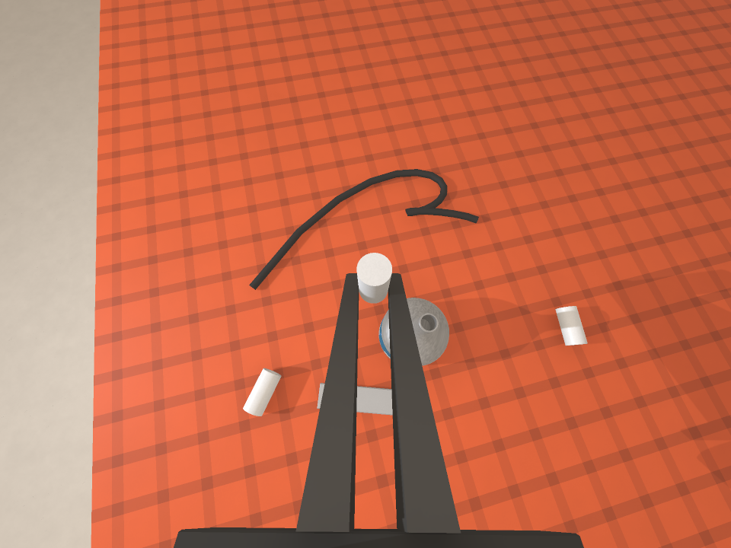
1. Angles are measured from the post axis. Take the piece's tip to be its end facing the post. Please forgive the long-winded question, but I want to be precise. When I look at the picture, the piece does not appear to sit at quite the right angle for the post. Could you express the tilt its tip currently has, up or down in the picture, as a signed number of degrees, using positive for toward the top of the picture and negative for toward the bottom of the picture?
-2°
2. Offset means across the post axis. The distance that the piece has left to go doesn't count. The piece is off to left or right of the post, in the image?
Left
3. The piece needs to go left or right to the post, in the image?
Right
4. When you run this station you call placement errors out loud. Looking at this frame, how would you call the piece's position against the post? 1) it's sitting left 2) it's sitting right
1
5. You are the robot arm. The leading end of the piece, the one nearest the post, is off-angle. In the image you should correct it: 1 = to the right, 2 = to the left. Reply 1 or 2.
2
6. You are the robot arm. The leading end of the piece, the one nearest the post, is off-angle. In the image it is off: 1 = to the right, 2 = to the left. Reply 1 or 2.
1
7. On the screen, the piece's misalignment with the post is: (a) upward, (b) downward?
(a) upward
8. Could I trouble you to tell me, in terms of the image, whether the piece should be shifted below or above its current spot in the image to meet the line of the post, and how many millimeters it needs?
Below, 12.6 mm
